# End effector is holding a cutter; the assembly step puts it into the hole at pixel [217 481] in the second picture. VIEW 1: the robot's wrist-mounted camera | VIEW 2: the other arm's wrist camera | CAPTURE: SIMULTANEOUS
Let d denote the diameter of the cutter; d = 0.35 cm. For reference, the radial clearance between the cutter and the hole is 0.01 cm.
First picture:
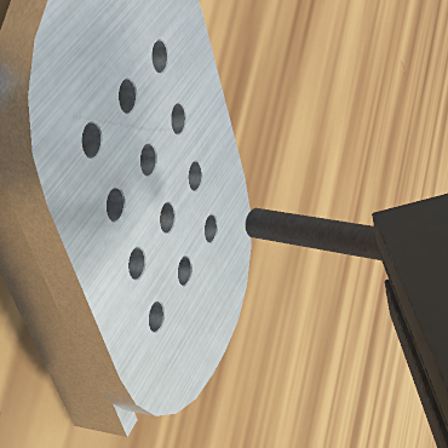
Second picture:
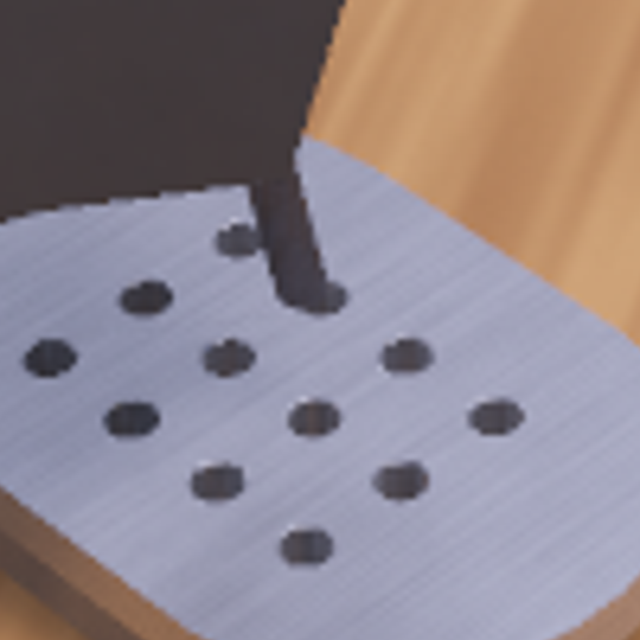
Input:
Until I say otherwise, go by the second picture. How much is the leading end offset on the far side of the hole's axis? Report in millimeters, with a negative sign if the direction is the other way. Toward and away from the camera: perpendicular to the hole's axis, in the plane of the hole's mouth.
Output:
5
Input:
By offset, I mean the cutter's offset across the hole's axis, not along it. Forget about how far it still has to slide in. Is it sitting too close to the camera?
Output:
No
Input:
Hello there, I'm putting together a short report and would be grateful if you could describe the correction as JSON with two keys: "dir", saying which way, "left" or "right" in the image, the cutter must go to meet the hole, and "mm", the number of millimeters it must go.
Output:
{"dir": "left", "mm": 7}
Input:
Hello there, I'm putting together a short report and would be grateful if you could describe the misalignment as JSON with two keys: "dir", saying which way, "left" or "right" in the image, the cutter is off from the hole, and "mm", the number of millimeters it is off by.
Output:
{"dir": "right", "mm": 7}
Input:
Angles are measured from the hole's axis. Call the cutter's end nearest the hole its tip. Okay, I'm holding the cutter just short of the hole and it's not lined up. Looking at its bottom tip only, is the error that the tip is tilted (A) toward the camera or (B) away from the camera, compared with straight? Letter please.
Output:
B
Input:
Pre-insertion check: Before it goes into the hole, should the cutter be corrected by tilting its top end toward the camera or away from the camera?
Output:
Its top end should be tilted 4.8° away from the camera.
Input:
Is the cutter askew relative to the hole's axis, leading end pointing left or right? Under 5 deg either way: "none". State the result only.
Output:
Right
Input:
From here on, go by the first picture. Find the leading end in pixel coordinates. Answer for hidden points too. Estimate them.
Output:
x=251, y=222
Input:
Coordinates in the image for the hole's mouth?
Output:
x=137, y=263
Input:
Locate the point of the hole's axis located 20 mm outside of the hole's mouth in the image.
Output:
x=299, y=279
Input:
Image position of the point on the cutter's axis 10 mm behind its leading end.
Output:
x=329, y=235
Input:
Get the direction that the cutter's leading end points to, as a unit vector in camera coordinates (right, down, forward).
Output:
[-0.76, -0.18, 0.63]
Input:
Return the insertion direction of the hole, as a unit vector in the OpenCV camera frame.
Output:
[-0.84, -0.09, 0.53]
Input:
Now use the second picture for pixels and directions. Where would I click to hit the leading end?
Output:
x=303, y=292
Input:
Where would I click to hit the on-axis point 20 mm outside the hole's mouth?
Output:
x=190, y=252
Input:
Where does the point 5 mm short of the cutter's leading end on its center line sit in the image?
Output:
x=288, y=240
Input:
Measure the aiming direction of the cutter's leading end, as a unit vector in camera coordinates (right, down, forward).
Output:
[0.09, 0.58, 0.81]
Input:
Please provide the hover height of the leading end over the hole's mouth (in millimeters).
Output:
11
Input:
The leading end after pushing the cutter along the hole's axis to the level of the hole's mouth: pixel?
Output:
x=314, y=416
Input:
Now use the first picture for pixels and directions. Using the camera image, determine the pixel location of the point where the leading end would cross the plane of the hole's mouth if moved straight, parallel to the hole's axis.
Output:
x=168, y=216
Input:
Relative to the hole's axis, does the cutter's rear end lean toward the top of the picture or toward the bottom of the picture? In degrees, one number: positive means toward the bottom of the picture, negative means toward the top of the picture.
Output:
5.3
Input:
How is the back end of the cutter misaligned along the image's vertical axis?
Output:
Tilted down
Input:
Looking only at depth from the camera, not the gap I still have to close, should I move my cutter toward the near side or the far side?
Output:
Toward the near side.
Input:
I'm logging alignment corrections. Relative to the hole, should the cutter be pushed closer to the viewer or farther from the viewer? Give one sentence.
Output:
It should be pushed closer to the viewer.
